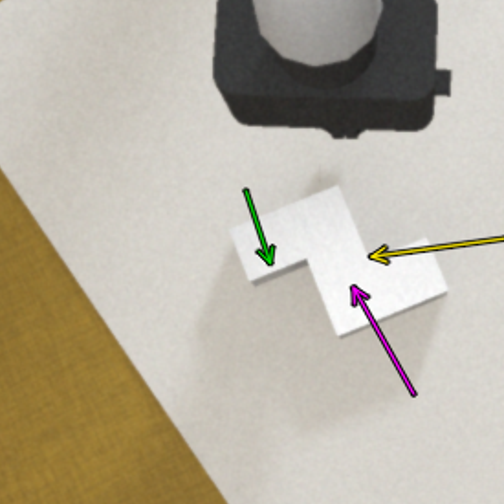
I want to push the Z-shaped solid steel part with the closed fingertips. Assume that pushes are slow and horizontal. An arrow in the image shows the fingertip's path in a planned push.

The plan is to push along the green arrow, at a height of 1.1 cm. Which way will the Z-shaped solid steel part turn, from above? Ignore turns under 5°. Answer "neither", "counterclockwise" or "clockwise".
counterclockwise
